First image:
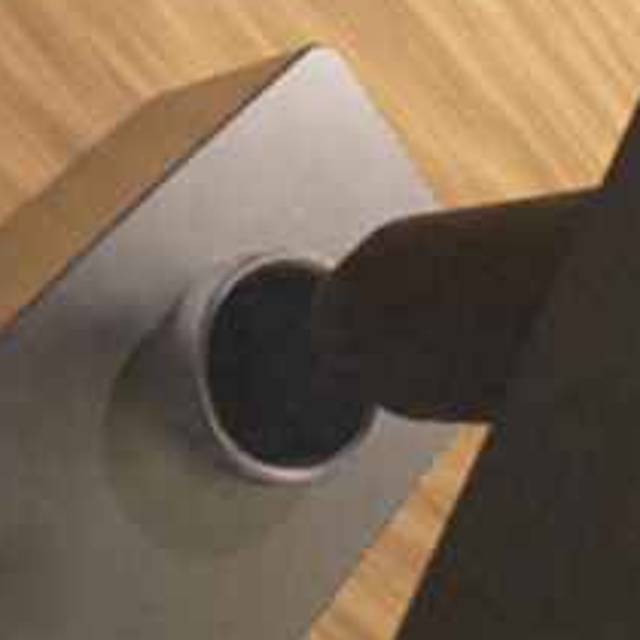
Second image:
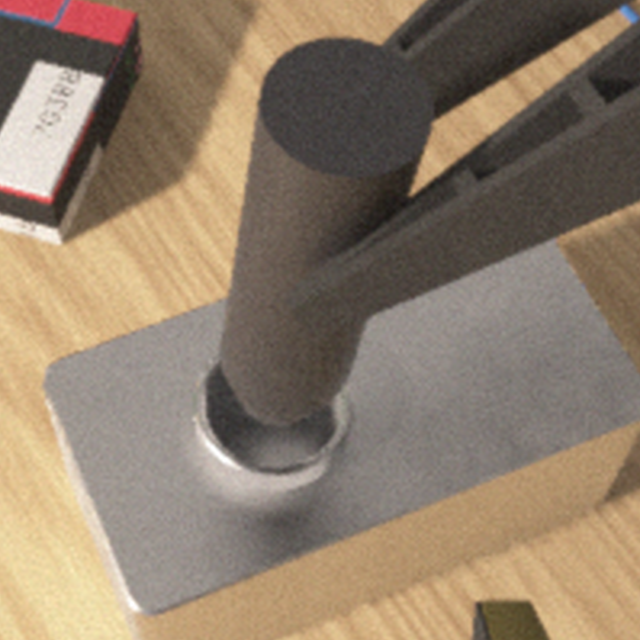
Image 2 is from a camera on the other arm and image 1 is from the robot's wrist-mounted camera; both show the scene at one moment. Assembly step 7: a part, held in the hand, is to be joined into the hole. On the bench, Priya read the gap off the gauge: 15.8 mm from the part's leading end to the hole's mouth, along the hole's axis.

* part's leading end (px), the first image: (358, 320)
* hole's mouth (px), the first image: (297, 368)
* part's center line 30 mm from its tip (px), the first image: (523, 313)
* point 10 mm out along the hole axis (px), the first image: (345, 367)
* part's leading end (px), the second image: (277, 391)
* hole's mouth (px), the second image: (273, 402)
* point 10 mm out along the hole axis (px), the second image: (274, 377)
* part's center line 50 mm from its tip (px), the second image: (314, 236)
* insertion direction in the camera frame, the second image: [0.03, 0.49, 0.87]
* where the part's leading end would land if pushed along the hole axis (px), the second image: (276, 430)
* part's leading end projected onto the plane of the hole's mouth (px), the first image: (281, 325)

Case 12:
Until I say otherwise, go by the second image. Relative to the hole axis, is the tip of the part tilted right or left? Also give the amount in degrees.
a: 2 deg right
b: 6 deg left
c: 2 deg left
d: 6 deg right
b

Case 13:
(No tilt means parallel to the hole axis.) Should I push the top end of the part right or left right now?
Left

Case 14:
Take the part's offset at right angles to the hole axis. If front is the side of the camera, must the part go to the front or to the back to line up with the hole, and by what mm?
To the back, 5.8 mm.

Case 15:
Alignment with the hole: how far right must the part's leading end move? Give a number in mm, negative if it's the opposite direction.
-0.6

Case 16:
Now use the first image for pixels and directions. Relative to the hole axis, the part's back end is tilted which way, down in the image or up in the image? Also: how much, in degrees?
down, 1 deg

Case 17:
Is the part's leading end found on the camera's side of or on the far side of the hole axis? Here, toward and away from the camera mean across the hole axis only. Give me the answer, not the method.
camera's side
